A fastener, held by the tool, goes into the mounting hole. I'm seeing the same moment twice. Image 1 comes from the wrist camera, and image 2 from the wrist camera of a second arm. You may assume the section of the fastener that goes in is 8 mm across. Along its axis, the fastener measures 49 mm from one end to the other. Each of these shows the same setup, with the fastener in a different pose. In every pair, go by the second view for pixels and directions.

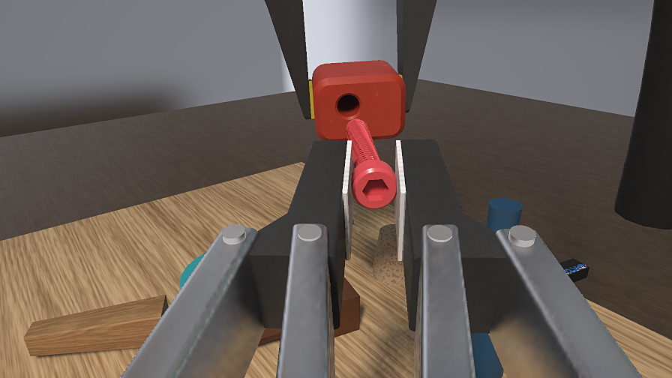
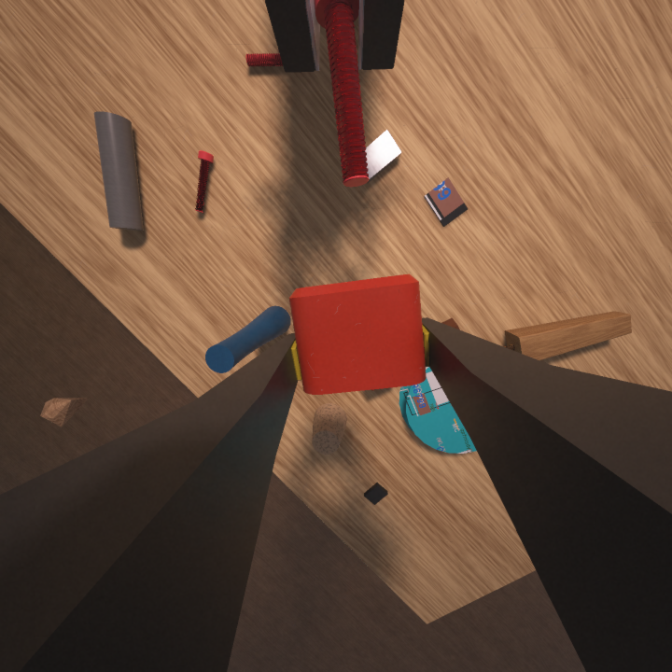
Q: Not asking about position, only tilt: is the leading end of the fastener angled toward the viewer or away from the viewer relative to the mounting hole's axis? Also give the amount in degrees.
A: 0°

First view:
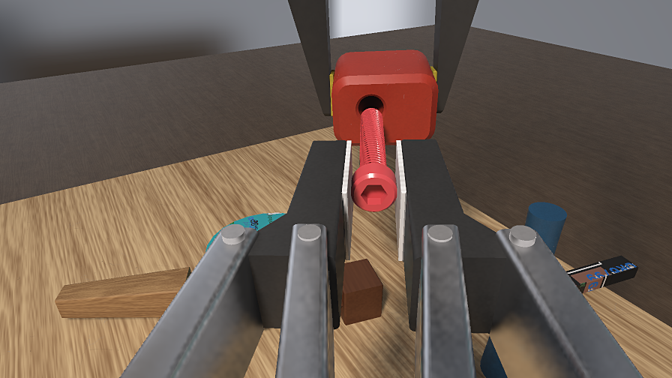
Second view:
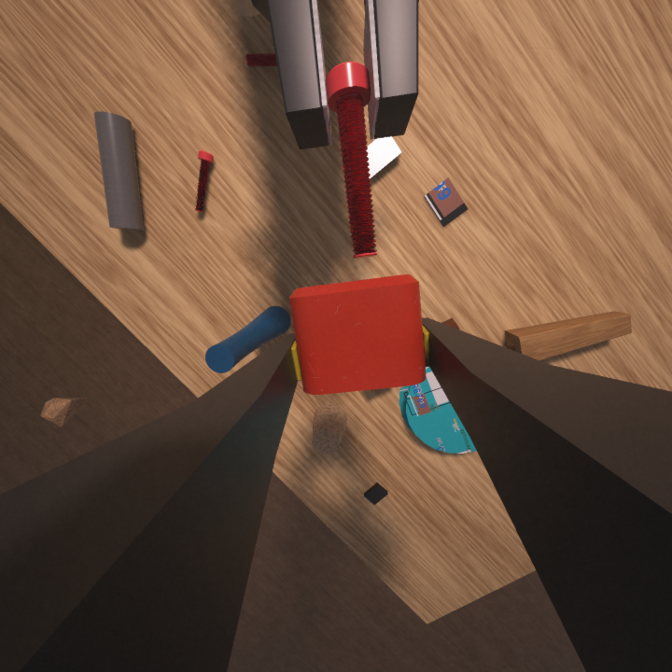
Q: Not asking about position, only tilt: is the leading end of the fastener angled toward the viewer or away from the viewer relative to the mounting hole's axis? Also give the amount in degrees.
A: 0°

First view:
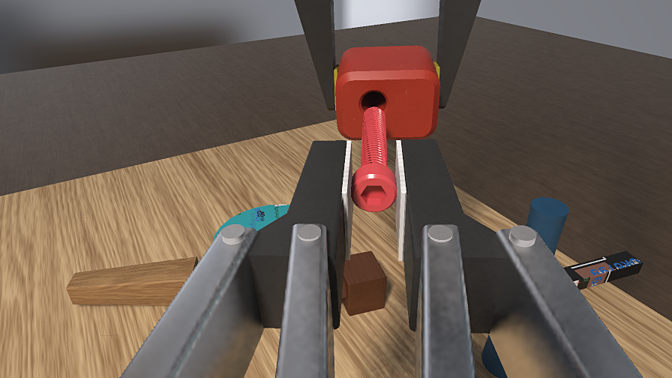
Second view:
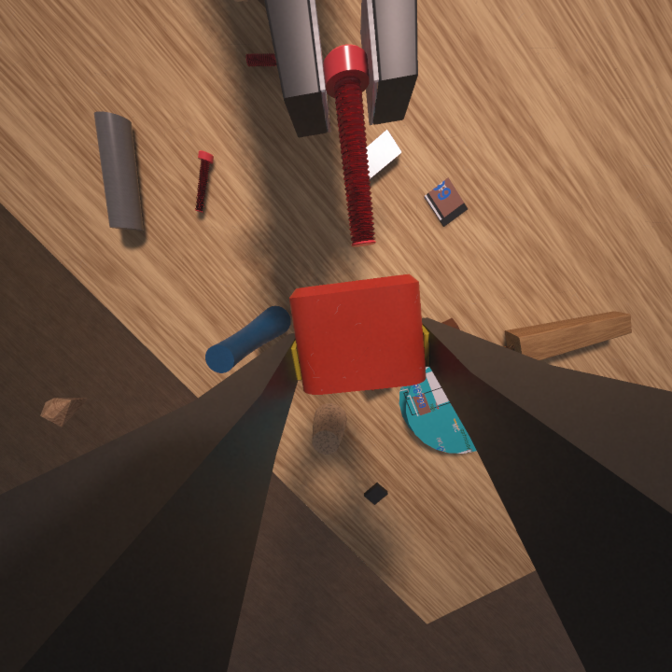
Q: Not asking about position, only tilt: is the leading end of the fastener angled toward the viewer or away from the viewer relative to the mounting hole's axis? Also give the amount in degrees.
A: 0°
